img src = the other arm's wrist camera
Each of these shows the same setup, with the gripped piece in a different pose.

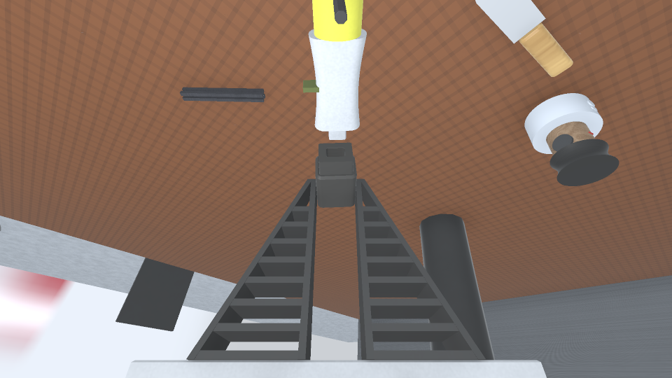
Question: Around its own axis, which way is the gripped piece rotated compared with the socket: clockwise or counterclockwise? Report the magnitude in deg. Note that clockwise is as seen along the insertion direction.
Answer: 0°
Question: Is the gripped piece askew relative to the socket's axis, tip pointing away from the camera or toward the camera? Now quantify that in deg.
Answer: 3° away
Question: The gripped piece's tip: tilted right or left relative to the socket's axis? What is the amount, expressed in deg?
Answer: 0°
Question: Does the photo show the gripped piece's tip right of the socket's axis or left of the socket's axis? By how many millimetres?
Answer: 0.6 mm right
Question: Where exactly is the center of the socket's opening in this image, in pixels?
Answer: (335, 152)
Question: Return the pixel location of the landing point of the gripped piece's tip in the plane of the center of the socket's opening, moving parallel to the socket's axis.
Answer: (337, 148)

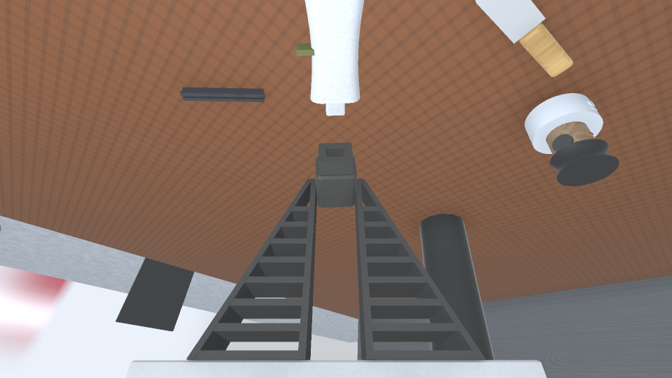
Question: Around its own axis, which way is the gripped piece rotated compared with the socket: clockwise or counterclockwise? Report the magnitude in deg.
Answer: 0°
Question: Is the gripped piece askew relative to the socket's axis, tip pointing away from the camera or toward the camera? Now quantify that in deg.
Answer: 0°
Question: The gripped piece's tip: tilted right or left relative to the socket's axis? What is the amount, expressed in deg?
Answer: 0°
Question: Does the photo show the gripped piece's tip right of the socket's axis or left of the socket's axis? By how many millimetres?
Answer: 0.0 mm
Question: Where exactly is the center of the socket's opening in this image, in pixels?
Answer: (335, 152)
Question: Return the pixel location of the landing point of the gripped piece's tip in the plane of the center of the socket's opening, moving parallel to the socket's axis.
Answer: (335, 152)

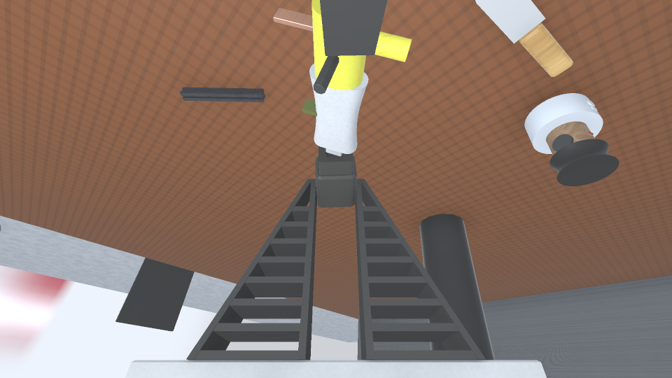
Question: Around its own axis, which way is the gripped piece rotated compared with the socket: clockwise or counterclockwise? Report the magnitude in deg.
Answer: 20° clockwise
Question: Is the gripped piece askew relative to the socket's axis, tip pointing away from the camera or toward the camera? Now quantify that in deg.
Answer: 17° away
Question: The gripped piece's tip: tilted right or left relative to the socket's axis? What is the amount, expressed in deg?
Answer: 2° left
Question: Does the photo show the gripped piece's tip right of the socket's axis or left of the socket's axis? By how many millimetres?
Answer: 0.2 mm left
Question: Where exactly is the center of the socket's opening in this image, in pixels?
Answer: (335, 152)
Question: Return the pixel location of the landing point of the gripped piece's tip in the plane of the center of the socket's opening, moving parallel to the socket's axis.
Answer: (335, 152)

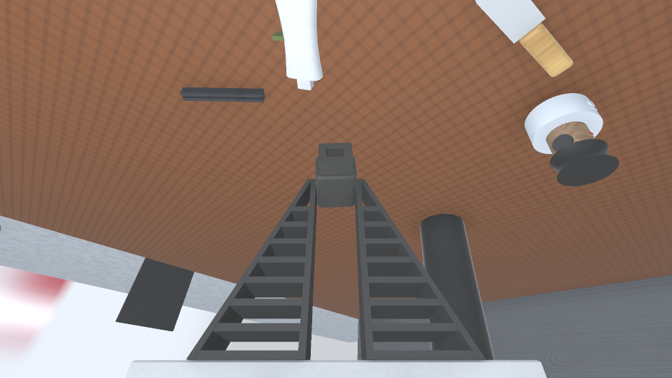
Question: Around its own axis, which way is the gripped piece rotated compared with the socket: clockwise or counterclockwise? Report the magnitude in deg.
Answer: 19° clockwise
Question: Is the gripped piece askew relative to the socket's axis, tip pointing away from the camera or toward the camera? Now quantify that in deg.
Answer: 2° away
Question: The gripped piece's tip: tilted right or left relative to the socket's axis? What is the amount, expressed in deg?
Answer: 1° right
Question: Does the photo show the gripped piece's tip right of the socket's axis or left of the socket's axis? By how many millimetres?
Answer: 10.0 mm left
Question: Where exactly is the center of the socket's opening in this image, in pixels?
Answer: (335, 152)
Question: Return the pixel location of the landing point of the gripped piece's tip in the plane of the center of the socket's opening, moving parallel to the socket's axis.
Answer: (307, 103)

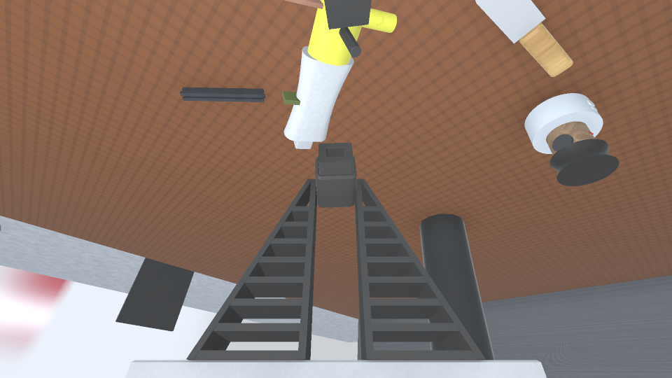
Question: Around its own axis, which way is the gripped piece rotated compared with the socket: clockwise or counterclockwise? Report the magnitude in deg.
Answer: 15° counterclockwise
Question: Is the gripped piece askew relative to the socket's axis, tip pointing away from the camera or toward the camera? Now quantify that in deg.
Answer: 4° away
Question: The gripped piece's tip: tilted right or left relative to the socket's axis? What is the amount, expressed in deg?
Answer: 17° left
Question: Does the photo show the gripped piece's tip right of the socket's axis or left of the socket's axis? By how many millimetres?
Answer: 11.7 mm left
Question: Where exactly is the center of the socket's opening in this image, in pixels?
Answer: (335, 152)
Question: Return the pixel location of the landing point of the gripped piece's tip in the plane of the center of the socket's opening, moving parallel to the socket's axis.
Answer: (302, 147)

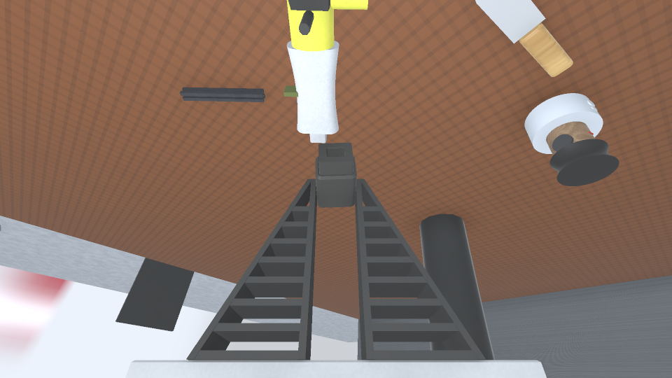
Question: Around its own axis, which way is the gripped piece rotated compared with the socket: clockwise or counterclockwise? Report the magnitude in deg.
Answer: 5° clockwise
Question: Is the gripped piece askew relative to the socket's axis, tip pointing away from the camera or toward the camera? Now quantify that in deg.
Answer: 0°
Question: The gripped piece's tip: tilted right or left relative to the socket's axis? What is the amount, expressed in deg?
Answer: 0°
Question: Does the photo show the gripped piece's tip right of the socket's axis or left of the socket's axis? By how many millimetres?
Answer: 6.0 mm left
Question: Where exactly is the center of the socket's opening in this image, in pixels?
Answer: (335, 152)
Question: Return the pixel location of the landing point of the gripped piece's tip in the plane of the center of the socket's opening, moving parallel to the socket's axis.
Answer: (318, 139)

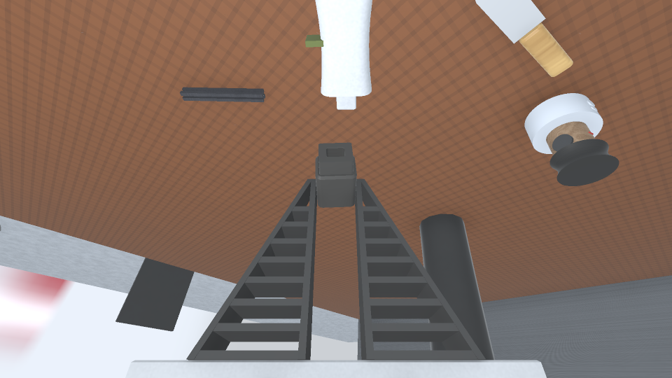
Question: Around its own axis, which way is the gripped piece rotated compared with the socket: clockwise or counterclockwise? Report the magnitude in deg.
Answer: 5° clockwise
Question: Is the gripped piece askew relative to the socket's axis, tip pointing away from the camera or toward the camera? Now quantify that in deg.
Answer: 1° toward
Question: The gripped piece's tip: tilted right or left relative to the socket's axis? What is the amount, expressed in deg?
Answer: 3° right
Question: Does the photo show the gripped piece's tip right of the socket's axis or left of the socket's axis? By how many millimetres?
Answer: 3.5 mm right
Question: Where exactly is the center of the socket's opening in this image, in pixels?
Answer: (335, 152)
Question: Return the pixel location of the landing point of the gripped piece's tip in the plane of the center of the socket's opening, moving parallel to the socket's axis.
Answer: (345, 152)

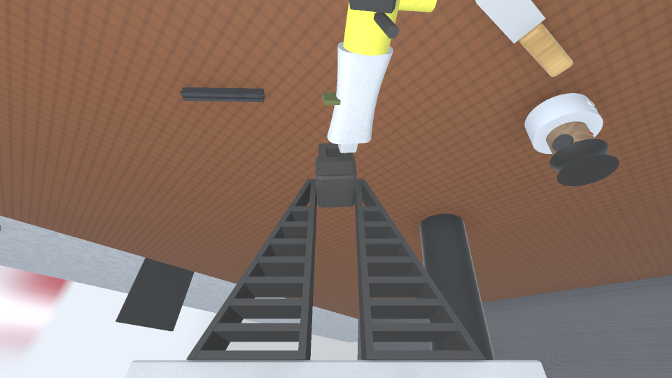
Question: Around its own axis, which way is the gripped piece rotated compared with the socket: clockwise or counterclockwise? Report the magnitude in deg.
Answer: 10° counterclockwise
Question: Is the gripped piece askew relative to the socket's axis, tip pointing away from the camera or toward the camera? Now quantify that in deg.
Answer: 1° toward
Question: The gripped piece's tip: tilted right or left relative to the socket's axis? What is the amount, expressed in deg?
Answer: 7° left
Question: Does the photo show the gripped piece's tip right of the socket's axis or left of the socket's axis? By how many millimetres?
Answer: 4.0 mm right
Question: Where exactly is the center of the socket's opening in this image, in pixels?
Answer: (335, 152)
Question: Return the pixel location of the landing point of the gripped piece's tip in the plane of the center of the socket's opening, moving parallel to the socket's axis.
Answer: (346, 155)
